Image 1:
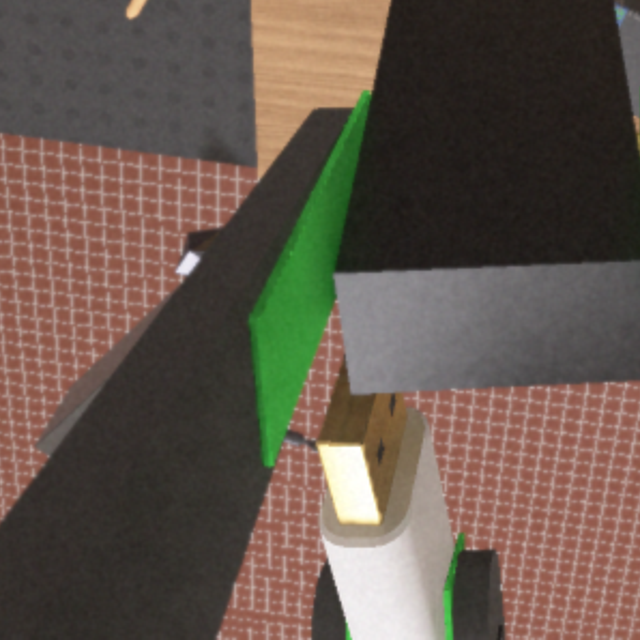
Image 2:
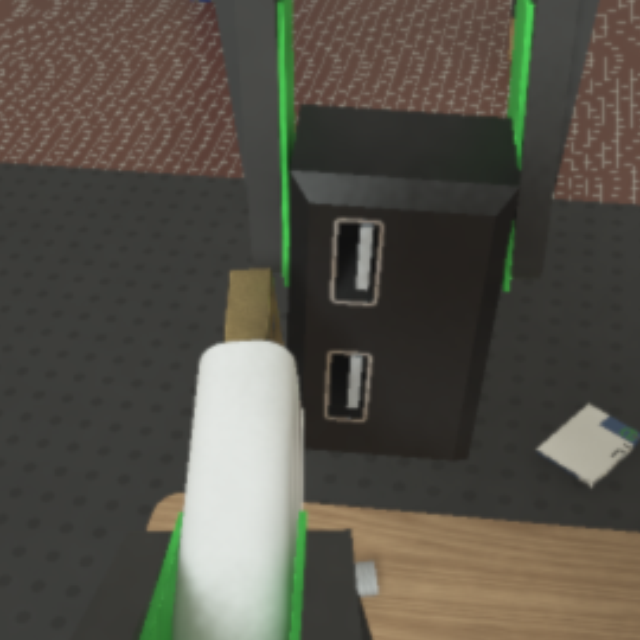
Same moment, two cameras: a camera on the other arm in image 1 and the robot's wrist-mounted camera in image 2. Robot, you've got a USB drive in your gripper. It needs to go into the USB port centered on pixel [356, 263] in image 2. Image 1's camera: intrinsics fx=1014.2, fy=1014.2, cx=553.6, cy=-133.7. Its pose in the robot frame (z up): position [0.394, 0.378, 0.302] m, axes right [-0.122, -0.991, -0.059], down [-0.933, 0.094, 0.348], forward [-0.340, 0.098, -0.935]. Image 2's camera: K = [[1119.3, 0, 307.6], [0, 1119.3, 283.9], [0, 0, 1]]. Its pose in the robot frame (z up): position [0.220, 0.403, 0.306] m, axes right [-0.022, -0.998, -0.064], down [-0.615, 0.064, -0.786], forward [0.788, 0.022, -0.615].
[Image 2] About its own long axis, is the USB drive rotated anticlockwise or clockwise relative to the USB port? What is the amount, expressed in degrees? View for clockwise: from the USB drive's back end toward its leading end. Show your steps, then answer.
Across its leading end, its midline runs from (237, 309) to (277, 307)
Matched to the USB port, that would run from (237, 308) to (278, 309)
So it's rolled about 7° anticlockwise
Answer: 7° anticlockwise
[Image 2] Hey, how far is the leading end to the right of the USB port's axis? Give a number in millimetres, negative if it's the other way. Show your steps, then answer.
Leading end at (257, 308), USB port at (356, 263)
Gap along the axis ≈ 9.4 mm
Pushed straight in, it lands at (266, 253)
Its miss has a component of 90.2 px to the left
Scale that way ≈ 8.59 px/mm
Offset = 90.2 / 8.59 = 10.5 mm
Answer: -10.5
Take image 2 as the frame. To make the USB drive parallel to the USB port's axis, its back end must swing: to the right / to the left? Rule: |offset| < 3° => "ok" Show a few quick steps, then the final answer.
Leading end at (257, 308)
30 mm back along its center line: (244, 537)
If it were straight, that would be at (219, 536)
The difference has a component of 24.2 px to the right
At about 11.06 px/mm, that's 24.2 / 11.06 = 2.2 mm
Its back end leans asin(2.2 / 30) = 4° that way, so its leading end points to the left
Answer: left
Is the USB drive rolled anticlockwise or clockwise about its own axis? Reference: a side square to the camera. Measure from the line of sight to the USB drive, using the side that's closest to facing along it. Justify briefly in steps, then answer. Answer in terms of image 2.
Across its leading end, its midline runs from (237, 309) to (277, 307)
Square to the camera, that would run from (237, 307) to (277, 309)
So it's rolled about 9° anticlockwise
Answer: anticlockwise
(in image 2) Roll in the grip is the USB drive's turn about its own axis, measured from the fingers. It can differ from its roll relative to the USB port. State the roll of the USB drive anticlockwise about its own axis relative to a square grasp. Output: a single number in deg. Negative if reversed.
+4
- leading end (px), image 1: (354, 387)
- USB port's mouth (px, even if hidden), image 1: (456, 307)
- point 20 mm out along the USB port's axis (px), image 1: (467, 449)
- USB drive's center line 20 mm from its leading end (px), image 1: (387, 518)
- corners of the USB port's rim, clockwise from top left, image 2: (337, 220), (380, 223), (373, 303), (333, 300)
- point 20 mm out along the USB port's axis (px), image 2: (346, 390)
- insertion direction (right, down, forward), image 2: [0.08, -0.67, 0.74]
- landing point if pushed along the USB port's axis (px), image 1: (344, 317)
